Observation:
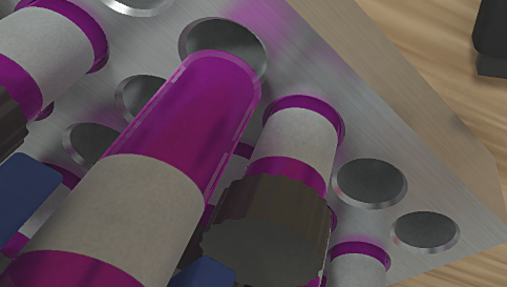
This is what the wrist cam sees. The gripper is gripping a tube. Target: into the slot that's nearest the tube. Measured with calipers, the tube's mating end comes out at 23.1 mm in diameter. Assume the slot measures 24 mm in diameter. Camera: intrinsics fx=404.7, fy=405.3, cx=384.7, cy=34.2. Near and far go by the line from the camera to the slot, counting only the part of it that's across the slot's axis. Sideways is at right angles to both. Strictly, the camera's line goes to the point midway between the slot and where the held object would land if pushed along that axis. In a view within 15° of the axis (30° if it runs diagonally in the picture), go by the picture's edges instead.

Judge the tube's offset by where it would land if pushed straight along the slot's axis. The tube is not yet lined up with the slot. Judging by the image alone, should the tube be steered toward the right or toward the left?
Toward the left

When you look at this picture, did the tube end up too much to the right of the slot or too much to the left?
right

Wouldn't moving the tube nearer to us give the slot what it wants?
Yes
